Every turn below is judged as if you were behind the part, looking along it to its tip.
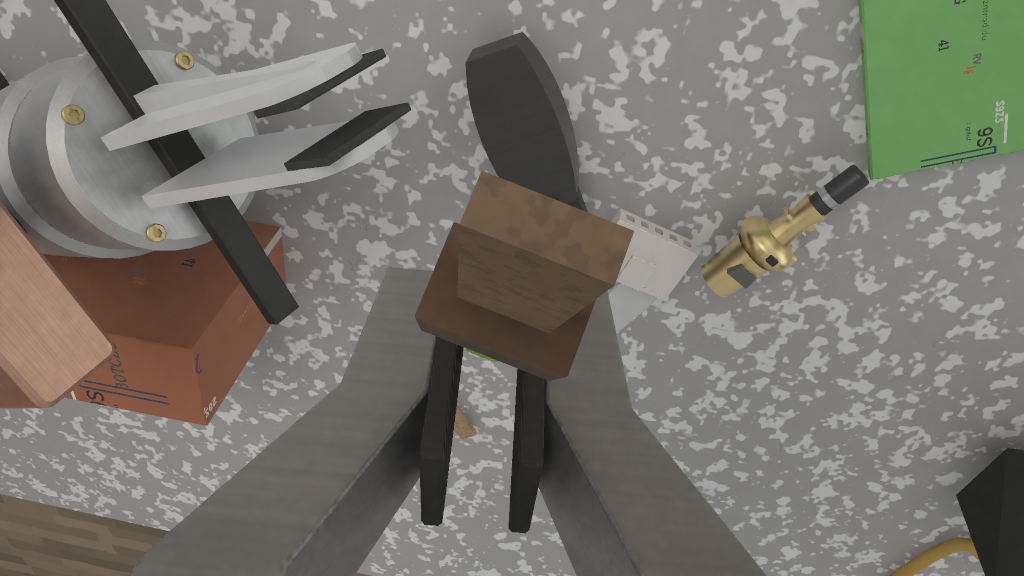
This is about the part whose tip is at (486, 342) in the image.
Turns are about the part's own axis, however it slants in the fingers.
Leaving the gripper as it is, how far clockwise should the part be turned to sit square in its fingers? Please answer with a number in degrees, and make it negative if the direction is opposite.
-16
